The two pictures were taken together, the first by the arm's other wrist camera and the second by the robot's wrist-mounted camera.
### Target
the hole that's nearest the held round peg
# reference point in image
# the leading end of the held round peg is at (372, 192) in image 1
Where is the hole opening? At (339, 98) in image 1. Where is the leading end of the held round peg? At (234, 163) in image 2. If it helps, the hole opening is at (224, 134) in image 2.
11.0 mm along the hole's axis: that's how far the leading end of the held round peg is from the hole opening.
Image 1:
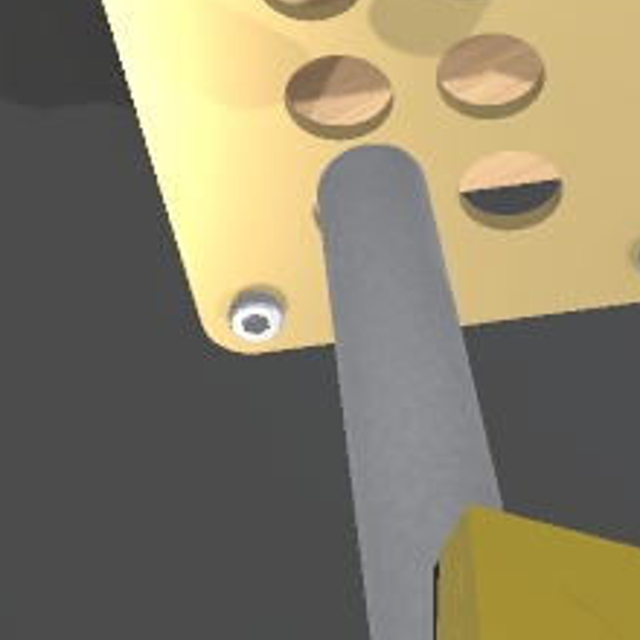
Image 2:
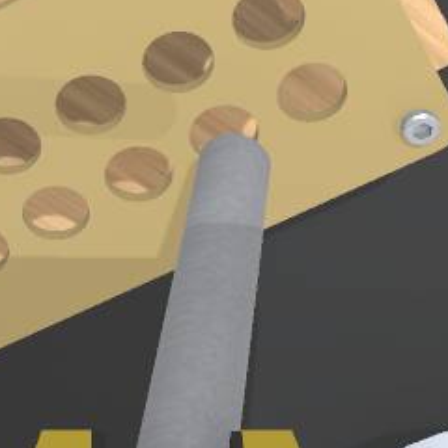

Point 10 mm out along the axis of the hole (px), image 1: (337, 174)
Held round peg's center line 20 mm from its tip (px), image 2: (218, 263)
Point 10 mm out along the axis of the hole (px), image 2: (232, 178)
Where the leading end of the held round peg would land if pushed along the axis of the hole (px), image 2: (225, 115)
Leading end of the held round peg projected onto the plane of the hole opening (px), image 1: (371, 108)
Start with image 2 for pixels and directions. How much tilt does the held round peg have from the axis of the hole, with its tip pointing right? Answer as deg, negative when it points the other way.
+12
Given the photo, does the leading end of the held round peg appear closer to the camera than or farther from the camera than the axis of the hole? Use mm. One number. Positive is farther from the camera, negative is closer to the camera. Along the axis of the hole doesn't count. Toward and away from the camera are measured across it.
-3.0
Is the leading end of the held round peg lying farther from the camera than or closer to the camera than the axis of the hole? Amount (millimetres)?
3.0 mm closer
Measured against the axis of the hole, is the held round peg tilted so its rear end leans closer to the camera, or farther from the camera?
Closer
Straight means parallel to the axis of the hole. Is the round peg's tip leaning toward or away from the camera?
It's leaning away from the camera.
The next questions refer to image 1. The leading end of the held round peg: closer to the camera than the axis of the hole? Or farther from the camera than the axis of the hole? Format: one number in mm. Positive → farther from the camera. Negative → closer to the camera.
+1.1
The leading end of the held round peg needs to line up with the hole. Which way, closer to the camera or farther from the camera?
Closer
